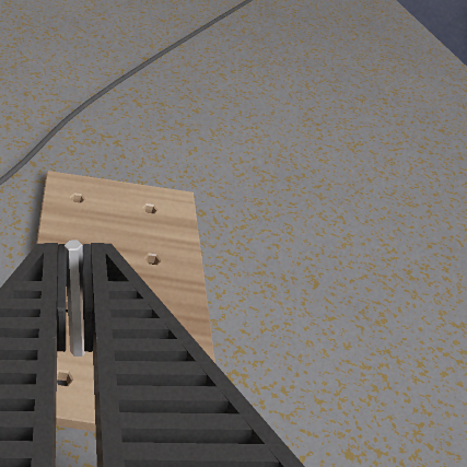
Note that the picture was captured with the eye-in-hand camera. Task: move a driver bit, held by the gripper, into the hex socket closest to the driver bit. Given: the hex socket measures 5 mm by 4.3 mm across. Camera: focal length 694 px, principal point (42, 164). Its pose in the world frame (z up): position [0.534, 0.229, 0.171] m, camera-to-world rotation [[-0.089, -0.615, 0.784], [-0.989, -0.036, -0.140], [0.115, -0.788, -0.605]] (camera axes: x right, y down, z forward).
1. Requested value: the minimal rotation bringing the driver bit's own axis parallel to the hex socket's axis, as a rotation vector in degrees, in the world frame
[9, -8, 0]
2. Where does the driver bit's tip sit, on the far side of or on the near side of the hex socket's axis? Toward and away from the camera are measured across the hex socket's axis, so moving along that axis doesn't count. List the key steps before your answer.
Tip at (78, 351), hex socket at (63, 377)
Gap along the axis ≈ 20.9 mm
Pushed straight in, it lands at (67, 399)
Its miss has a component of 19.7 px to the near side
Scale that way ≈ 3.05 px/mm
Offset = 19.7 / 3.05 = 6.5 mm
Final answer: near side
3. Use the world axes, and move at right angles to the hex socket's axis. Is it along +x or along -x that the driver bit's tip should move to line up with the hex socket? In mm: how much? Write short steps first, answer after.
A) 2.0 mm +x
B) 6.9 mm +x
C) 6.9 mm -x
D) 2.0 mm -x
Move right ≈ -2.4 mm, along [-0.30, -0.95, 0.00]
Move to the far side ≈ 6.5 mm, along [0.95, -0.30, 0.00]
x: -2.4 × -0.3 + 6.5 × 0.95 = 6.9 mm
Final answer: B
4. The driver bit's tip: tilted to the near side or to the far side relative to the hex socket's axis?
near side
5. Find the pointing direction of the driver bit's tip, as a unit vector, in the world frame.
[-0.13, -0.16, -0.98]
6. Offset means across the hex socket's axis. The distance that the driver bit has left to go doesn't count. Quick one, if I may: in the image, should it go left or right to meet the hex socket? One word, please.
left
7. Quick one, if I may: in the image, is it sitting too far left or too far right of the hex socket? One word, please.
right
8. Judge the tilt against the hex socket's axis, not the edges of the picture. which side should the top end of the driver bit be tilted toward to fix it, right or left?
right
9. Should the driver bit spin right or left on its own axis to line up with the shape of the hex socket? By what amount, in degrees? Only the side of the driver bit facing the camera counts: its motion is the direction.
3 degrees left
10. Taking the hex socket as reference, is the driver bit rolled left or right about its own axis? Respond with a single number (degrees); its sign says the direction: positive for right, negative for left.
3
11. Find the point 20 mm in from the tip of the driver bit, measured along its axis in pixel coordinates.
(75, 292)
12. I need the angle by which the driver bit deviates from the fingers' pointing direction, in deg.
89
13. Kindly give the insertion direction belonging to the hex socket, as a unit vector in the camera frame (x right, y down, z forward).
[-0.11, 0.79, 0.61]
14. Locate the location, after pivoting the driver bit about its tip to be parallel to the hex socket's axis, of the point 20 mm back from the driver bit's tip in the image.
(90, 299)
